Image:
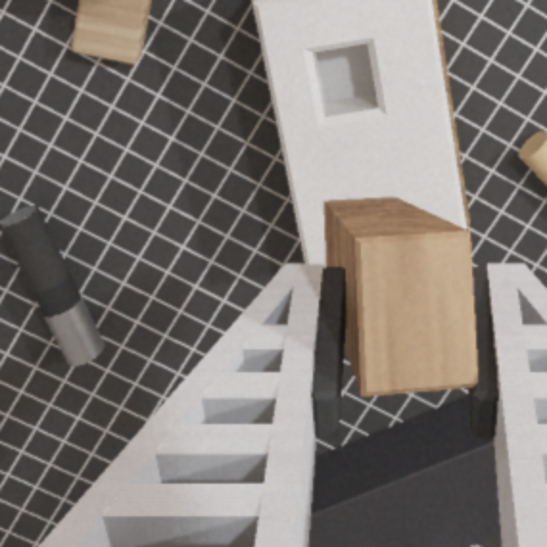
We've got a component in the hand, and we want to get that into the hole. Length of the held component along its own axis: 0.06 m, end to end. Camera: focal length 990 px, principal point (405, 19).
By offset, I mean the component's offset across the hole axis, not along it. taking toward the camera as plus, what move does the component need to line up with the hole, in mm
-2 mm

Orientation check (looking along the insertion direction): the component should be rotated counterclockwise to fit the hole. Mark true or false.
True

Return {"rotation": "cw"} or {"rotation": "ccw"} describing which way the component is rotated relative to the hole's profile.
{"rotation": "cw"}

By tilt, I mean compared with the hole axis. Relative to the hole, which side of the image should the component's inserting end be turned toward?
Right

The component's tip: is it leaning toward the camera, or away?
away

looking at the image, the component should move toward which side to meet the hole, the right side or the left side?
the left side

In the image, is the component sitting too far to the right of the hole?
Yes
